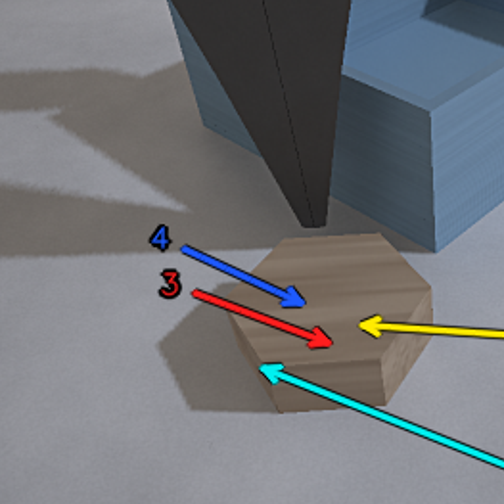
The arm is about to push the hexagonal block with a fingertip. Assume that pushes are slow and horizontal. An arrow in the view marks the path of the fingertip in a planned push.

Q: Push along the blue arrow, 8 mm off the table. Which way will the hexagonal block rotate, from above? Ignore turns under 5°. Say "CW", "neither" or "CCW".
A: neither

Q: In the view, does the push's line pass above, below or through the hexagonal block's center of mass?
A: Through it

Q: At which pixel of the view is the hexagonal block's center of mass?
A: (332, 318)

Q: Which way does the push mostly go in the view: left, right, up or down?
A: right

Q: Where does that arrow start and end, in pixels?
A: From (184, 249) to (300, 302)
